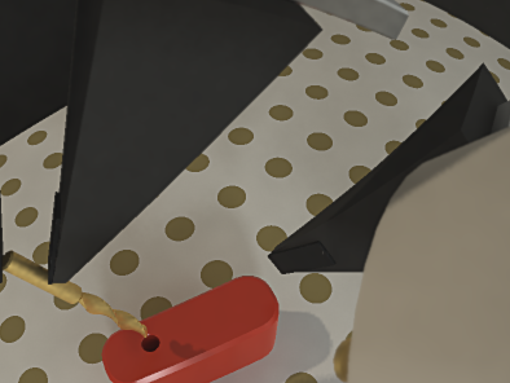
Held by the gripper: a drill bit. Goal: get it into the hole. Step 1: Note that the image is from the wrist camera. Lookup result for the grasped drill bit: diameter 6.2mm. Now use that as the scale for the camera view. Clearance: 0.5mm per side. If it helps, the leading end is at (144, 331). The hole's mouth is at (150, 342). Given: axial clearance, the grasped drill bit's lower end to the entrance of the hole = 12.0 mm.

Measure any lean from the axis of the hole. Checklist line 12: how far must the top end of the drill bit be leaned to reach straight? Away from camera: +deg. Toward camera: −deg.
-12.2°
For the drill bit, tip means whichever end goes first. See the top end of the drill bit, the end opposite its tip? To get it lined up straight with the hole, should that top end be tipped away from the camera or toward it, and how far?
Toward the camera, 12.2 degrees.
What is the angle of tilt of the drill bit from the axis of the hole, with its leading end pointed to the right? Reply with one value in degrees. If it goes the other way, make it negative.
24.2
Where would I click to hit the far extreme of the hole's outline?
(146, 335)
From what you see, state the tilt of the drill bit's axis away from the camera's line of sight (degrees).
45.3 deg
